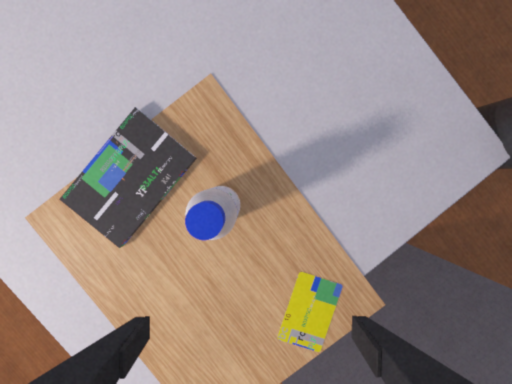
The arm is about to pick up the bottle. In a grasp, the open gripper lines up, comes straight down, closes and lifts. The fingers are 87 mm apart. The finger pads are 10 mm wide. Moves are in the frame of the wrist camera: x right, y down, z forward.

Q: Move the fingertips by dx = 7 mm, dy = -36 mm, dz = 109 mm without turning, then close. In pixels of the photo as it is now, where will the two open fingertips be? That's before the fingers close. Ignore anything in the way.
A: (207, 219) and (316, 219)

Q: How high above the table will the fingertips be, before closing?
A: 105 mm

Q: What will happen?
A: A finger hits the bottle on the way in.

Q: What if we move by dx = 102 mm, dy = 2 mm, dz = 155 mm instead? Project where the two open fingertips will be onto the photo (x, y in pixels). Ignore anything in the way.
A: (315, 255) and (406, 255)

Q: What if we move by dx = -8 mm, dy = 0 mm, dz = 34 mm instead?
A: (157, 298) and (317, 298)
